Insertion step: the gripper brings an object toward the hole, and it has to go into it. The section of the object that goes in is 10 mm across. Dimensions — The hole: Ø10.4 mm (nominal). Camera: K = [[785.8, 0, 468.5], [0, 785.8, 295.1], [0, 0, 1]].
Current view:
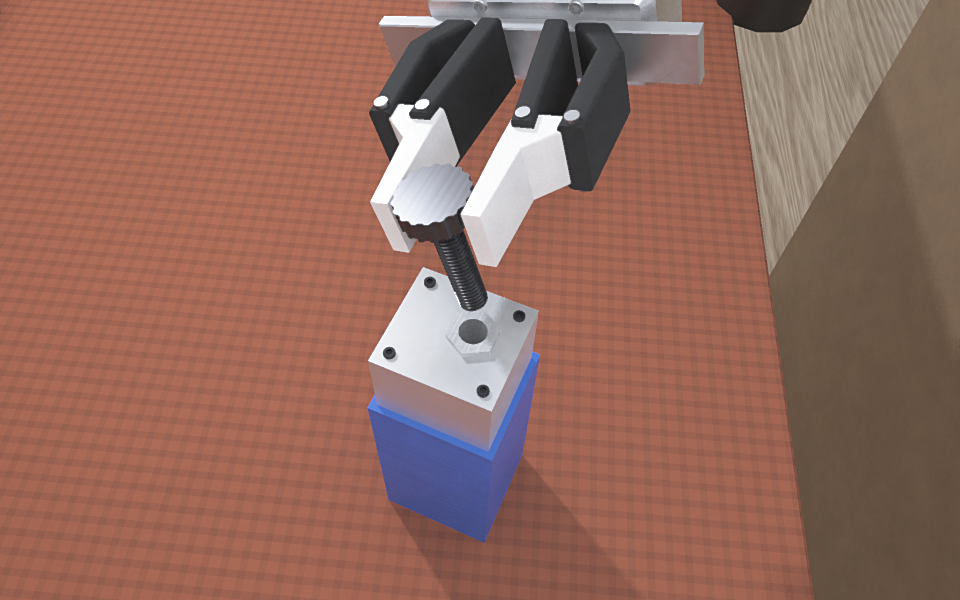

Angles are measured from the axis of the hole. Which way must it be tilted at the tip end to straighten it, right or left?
left
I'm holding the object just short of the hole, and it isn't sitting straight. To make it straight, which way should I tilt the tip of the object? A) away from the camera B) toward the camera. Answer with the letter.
A
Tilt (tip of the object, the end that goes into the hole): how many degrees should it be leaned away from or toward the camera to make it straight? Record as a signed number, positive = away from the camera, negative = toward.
5°
